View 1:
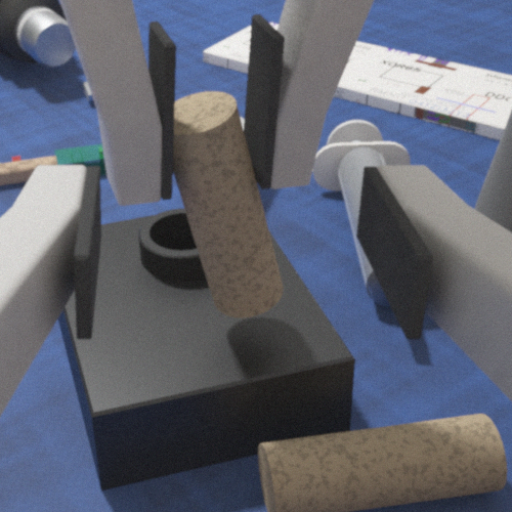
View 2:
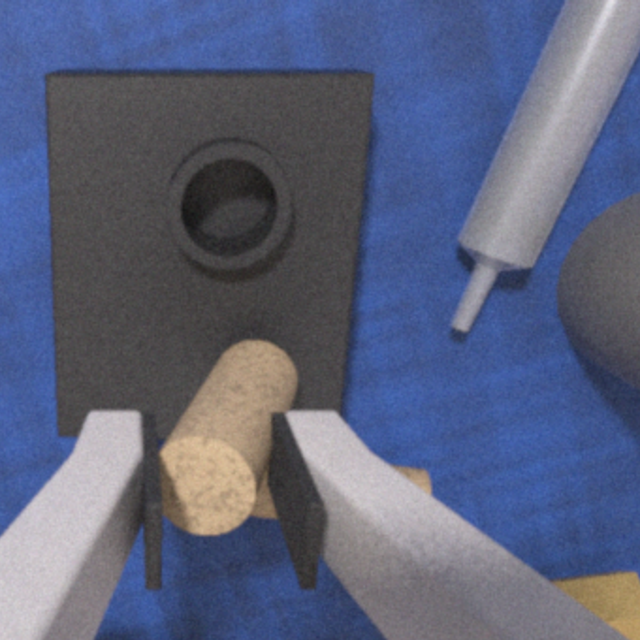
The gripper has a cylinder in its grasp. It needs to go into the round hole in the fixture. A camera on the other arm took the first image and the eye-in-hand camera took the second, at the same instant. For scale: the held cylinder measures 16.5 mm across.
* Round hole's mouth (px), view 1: (183, 231)
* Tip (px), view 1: (248, 293)
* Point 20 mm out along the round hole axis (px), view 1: (179, 165)
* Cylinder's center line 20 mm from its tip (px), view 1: (229, 226)
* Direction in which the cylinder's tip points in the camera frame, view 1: [0.27, 0.79, 0.55]
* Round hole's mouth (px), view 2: (229, 208)
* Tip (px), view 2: (255, 380)
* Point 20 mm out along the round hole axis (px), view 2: (232, 229)
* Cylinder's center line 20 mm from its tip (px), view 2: (237, 416)
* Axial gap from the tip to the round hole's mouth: 2 mm
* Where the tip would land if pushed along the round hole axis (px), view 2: (254, 377)
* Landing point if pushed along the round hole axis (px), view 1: (248, 299)

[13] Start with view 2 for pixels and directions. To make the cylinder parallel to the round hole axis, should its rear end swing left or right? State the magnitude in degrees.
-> 12 deg right

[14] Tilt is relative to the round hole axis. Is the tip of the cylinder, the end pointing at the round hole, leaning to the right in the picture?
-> Yes

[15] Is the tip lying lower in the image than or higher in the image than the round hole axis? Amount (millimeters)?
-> 33 mm lower

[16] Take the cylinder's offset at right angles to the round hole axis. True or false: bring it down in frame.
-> False

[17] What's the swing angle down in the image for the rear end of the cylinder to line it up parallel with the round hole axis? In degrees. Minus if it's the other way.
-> 0

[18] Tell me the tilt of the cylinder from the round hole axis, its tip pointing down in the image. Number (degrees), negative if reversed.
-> 0

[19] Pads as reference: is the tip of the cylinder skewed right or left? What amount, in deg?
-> 17 deg right

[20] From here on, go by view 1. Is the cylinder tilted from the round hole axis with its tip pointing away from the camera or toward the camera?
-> Away

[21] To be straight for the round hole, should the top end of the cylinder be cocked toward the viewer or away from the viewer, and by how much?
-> Away from the viewer, 3°
